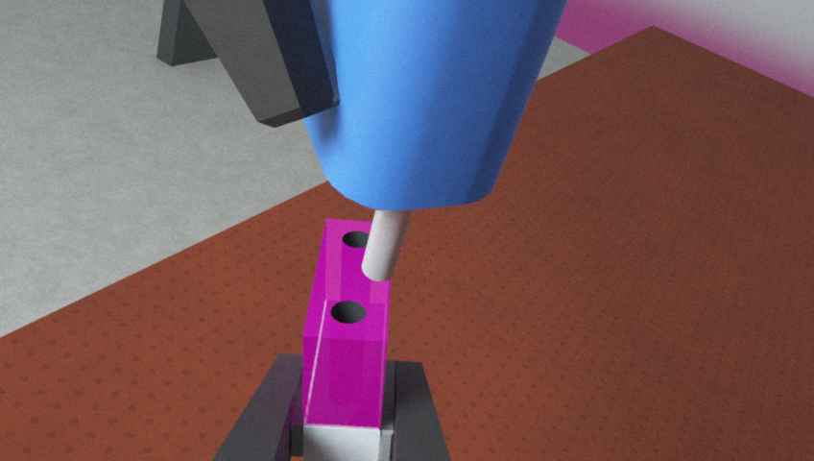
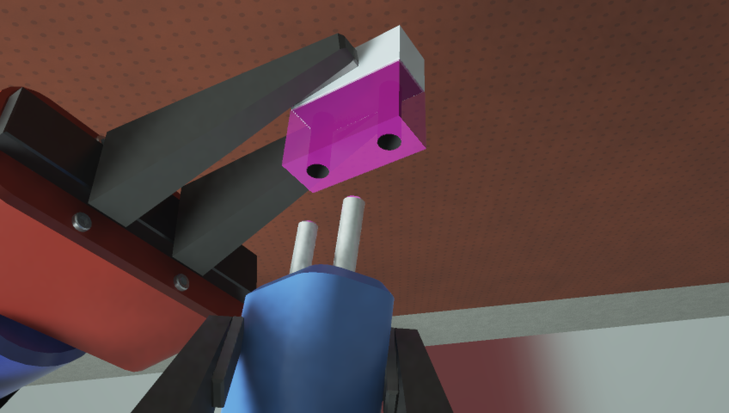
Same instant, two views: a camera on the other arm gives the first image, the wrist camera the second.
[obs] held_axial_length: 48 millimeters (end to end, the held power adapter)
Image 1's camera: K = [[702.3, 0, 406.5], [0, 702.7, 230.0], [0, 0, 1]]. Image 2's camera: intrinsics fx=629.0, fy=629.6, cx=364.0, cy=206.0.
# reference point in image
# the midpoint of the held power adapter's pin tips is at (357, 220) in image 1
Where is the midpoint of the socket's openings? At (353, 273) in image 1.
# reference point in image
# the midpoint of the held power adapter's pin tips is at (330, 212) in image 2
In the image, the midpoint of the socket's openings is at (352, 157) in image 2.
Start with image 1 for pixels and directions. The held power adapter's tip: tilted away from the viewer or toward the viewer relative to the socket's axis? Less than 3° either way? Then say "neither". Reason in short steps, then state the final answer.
If it were straight, the held power adapter would be seen about 58° from end-on
It's seen about 46° from end-on
Its rear end leans 58 - 46 = 12° toward the viewer, so its tip points away from the viewer
So: away

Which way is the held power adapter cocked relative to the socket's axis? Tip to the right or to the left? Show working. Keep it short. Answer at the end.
Tip at (357, 220)
30 mm back along its center line: (400, 27)
If it were straight, that would be at (366, 2)
The difference has a component of 34.2 px to the right
At about 8.83 px/mm, that's 34.2 / 8.83 = 3.9 mm
Its rear end leans asin(3.9 / 30) = 7° that way, so its tip points to the left
So: left

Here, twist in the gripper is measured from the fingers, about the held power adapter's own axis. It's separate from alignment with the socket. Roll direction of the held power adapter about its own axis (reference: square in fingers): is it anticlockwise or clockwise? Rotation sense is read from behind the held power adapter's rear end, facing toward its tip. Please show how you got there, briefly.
Across its tip, its midline runs from (342, 221) to (371, 219)
Square in the fingers, that would run from (346, 226) to (366, 214)
So it's rolled about 30° clockwise
So: clockwise

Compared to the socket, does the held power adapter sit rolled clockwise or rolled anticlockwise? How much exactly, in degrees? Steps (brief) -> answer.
Across its tip, its midline runs from (342, 221) to (371, 219)
Matched to the socket, that would run from (342, 217) to (371, 223)
So it's rolled about 22° anticlockwise
So: 22° anticlockwise

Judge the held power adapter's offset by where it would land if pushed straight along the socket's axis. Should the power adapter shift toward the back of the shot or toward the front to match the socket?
Toward the back

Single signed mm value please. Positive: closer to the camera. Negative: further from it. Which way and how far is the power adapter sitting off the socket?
5.1

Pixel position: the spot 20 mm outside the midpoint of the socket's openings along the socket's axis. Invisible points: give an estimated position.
(358, 157)

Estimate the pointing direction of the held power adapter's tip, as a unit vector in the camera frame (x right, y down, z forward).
[-0.21, 0.70, 0.69]

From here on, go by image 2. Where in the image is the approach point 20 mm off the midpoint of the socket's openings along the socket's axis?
(347, 231)

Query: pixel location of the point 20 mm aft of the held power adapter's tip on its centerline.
(315, 303)

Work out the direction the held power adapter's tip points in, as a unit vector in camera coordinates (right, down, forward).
[0.13, -0.91, 0.40]

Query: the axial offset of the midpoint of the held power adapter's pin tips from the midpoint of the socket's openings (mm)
12.9

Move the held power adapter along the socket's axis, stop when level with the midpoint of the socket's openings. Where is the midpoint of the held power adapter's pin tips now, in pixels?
(334, 166)

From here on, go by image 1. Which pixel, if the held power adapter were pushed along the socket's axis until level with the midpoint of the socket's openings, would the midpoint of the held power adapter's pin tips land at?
(353, 293)

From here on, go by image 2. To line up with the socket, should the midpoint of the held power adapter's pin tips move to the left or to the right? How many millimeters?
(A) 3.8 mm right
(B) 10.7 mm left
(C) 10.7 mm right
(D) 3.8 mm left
A

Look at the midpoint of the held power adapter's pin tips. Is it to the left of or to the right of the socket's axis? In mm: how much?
3.8 mm left
